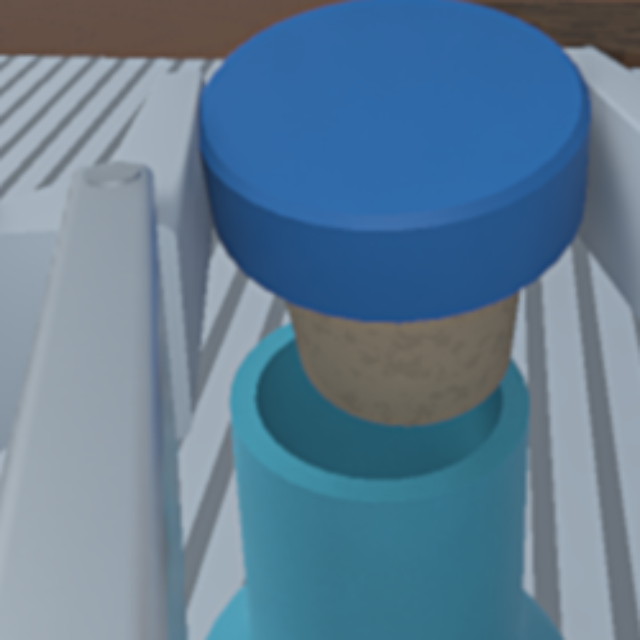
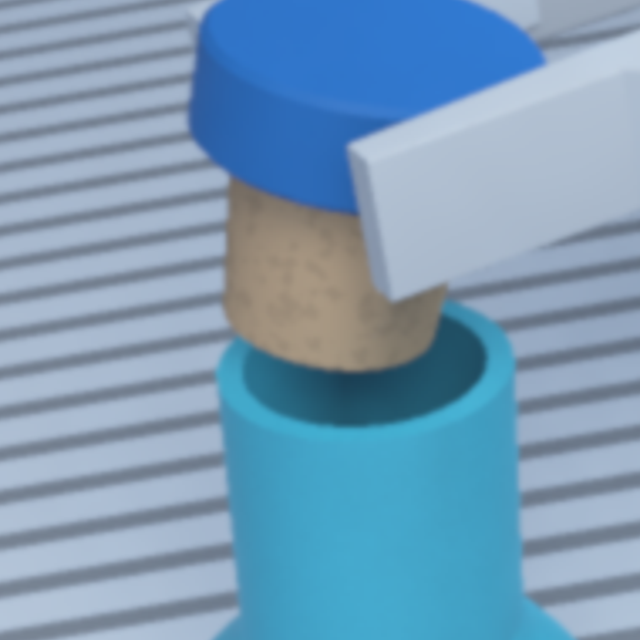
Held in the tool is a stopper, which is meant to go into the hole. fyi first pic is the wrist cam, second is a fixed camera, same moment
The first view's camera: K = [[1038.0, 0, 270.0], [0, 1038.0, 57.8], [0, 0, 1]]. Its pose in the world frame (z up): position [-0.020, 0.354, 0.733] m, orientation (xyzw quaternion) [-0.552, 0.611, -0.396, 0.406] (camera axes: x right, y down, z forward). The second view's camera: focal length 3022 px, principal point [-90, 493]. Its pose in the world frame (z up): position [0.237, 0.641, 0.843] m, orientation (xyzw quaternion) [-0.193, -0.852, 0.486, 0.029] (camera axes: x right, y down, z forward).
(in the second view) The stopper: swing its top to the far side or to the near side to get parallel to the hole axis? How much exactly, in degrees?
Near side, 1°
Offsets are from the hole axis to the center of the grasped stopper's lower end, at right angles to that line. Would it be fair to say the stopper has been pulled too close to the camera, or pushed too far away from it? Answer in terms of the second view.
pushed
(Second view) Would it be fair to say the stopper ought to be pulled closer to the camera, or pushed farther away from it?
pulled
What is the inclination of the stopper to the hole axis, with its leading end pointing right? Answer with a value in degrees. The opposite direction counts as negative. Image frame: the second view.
-12
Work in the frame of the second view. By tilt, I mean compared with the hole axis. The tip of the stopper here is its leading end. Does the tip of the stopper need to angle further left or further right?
Further right
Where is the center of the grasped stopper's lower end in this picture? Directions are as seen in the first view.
[404, 336]
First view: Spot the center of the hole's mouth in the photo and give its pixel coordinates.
[377, 389]
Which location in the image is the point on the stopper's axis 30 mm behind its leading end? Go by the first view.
[391, 150]
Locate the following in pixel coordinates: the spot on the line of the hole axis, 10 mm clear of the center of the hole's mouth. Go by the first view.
[375, 323]
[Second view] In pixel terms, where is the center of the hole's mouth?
[363, 363]
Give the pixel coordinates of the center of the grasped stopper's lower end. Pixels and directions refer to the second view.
[328, 317]
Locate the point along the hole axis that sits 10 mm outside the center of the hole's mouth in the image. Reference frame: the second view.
[359, 295]
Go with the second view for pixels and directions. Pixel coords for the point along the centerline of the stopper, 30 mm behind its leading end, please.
[363, 101]
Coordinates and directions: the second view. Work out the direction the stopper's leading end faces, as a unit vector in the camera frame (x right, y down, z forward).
[-0.07, 0.85, 0.53]
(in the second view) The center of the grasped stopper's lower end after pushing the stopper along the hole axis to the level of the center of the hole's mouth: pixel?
[331, 356]
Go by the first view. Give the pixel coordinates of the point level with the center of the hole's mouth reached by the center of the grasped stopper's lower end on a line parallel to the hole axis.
[404, 374]
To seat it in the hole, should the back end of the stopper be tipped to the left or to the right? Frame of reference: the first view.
right
